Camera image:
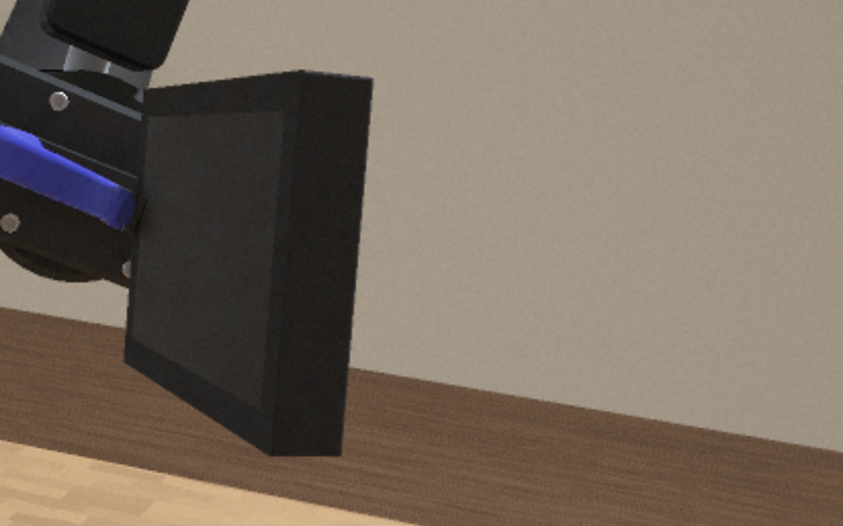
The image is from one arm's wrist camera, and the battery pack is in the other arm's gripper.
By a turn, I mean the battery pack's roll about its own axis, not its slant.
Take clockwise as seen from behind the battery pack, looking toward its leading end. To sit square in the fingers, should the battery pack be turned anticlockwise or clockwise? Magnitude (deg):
17.4° anticlockwise
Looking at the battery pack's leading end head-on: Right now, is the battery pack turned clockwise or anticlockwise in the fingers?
anticlockwise
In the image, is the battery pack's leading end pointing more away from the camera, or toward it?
toward
